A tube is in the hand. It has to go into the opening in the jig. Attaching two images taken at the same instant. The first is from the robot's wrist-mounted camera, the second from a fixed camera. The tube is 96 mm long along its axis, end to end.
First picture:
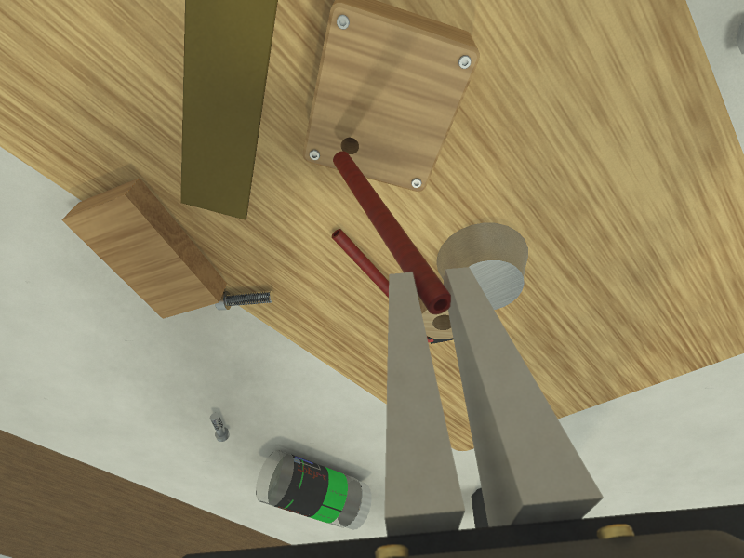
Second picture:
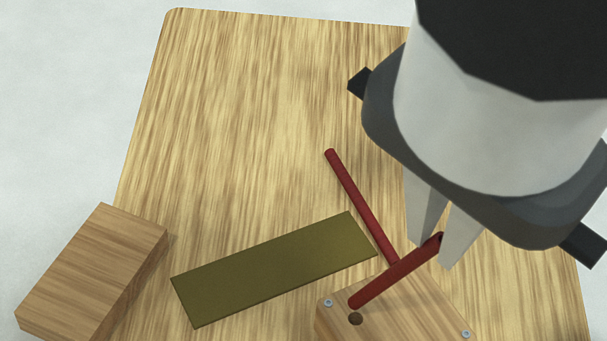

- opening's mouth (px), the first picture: (349, 146)
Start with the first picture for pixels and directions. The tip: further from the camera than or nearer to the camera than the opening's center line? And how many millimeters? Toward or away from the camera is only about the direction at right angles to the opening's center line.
further, 0.7 mm
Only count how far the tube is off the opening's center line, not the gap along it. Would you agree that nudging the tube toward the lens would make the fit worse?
No
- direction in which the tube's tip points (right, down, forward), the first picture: [-0.33, -0.61, 0.72]
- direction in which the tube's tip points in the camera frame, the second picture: [-0.33, 0.42, 0.84]
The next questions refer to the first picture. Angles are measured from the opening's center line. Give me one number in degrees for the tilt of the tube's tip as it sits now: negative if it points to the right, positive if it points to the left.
+21°
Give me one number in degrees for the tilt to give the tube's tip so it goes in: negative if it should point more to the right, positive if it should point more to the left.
-21°
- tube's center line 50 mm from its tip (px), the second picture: (395, 273)
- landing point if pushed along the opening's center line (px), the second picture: (351, 315)
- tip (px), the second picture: (354, 303)
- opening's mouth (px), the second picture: (355, 318)
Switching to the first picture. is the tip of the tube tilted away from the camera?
yes
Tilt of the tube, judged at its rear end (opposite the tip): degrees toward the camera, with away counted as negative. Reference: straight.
6°
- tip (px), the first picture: (341, 159)
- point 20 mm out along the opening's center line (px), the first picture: (346, 167)
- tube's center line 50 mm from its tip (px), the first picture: (382, 219)
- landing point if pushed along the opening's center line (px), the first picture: (343, 146)
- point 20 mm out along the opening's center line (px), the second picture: (359, 298)
